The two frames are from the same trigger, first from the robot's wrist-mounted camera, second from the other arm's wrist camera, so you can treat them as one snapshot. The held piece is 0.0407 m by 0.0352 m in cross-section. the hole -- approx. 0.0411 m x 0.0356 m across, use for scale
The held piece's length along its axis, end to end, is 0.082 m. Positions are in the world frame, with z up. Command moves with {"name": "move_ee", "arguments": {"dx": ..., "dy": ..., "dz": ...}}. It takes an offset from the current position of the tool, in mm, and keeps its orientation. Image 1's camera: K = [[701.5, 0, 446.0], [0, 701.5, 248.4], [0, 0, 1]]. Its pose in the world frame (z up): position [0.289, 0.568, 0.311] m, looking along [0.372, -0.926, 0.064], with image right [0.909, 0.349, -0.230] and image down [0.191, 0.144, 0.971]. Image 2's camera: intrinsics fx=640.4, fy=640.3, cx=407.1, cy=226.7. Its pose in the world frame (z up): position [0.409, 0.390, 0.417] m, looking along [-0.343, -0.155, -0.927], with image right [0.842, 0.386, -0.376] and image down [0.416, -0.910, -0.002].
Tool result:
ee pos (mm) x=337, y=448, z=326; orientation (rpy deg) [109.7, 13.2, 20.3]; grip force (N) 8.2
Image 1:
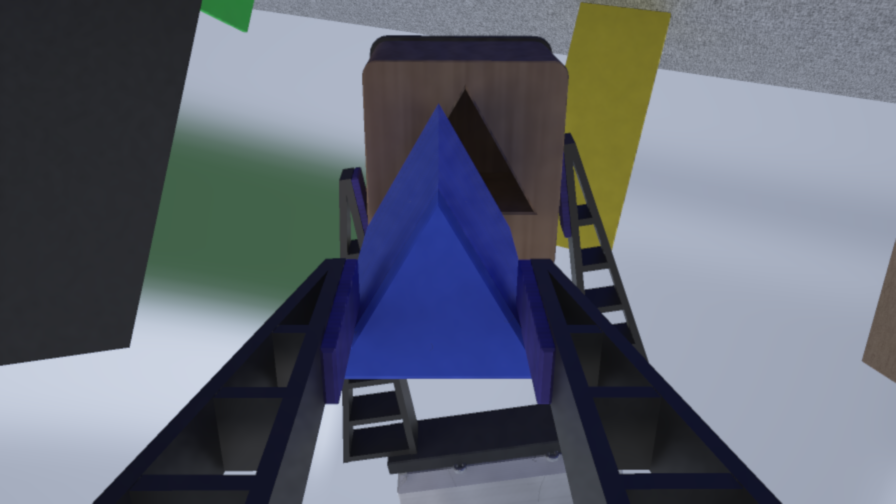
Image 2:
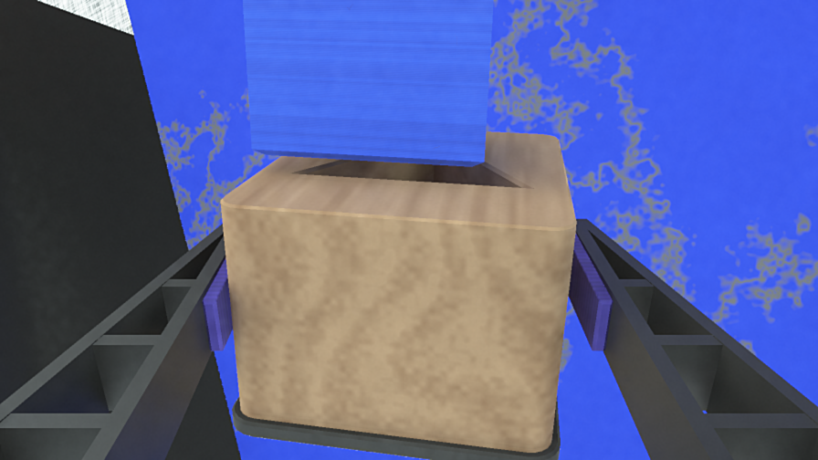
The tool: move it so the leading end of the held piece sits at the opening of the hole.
{"name": "move_ee", "arguments": {"dx": 6, "dy": 0, "dz": -5}}

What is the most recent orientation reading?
[109.7, 13.2, 20.3]
